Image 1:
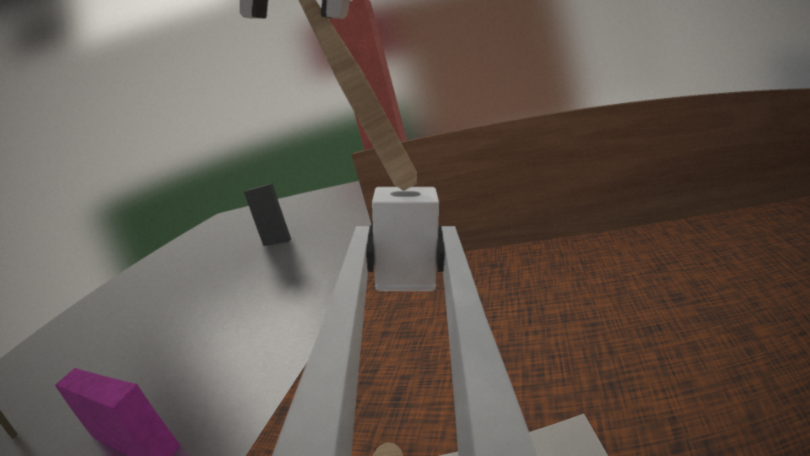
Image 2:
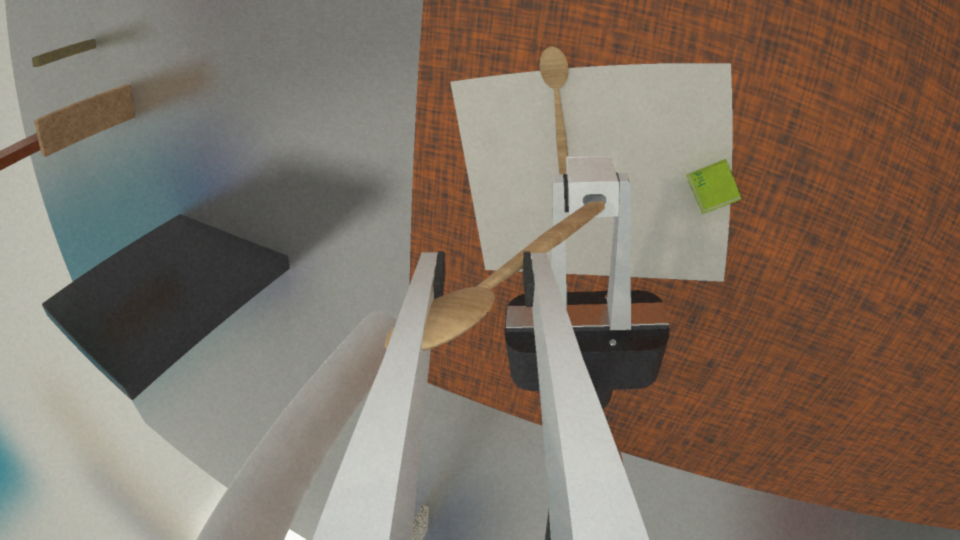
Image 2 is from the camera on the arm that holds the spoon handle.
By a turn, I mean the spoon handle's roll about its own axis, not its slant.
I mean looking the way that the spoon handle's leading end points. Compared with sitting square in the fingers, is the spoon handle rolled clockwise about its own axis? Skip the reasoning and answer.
No
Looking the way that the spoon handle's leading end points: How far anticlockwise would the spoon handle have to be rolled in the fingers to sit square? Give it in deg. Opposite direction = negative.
-17.5
